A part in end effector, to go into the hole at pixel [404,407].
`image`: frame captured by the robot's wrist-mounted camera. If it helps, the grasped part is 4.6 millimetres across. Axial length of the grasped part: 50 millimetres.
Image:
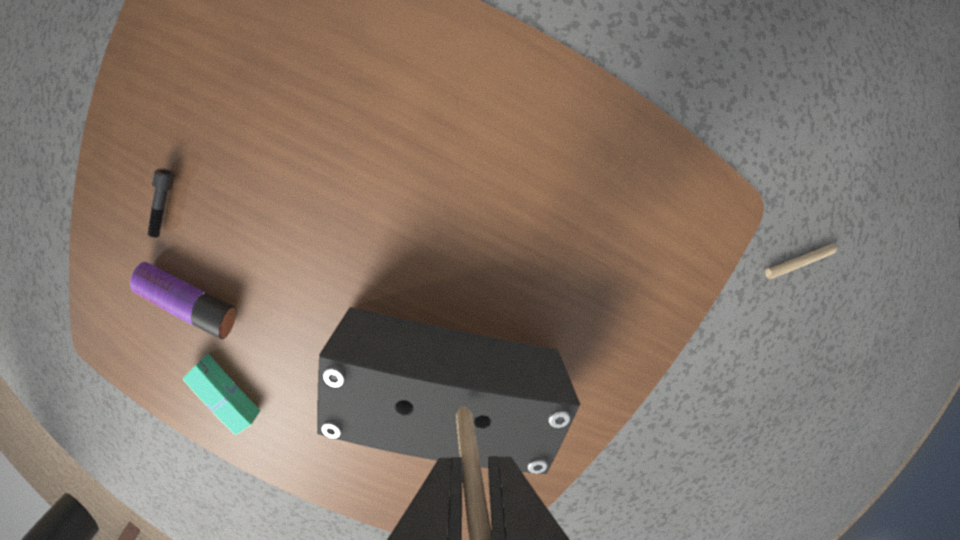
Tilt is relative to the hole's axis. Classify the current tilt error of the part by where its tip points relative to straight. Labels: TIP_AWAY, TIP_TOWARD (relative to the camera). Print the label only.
TIP_AWAY
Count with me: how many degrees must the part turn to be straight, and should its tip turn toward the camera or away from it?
3 degrees, toward the camera.
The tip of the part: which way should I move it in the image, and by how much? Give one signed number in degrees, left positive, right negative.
-4°
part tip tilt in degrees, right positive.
-4
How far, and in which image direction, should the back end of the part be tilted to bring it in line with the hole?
4° to the left
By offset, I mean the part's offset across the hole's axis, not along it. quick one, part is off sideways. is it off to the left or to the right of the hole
to the right
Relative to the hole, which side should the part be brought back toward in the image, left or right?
Left
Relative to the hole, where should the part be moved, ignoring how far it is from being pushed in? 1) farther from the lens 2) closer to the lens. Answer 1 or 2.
1
